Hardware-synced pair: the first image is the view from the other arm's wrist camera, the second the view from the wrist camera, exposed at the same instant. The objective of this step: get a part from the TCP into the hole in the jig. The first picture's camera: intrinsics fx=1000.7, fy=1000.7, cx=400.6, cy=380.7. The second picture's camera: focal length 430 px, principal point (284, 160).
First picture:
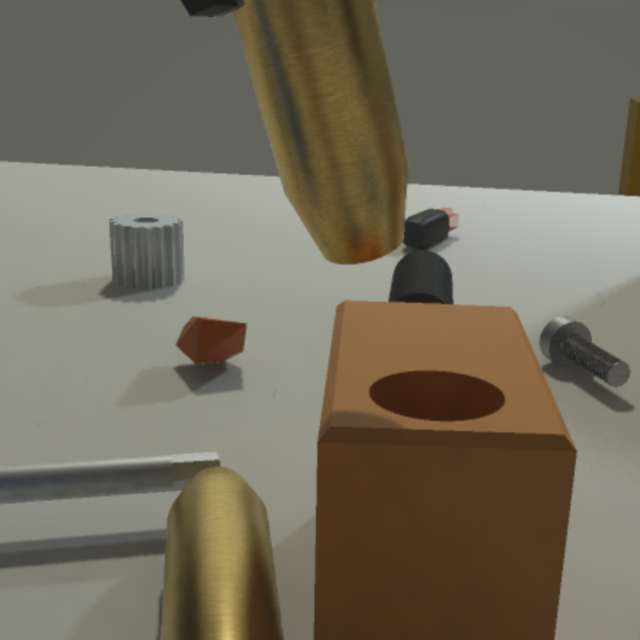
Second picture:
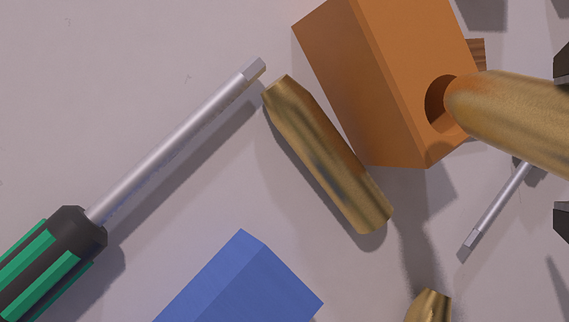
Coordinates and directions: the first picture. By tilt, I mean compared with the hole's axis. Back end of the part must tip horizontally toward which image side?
Right
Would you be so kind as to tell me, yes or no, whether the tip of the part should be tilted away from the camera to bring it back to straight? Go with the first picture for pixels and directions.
No
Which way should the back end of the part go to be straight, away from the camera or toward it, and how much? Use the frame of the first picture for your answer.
Away from the camera, 14 degrees.
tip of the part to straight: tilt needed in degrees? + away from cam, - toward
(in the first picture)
-14°
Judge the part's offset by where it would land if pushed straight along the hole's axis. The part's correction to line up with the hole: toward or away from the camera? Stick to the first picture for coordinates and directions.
Toward
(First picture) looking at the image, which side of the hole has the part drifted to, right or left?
left
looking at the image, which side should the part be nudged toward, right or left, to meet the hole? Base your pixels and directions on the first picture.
right
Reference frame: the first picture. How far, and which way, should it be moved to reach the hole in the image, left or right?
12.8 mm right
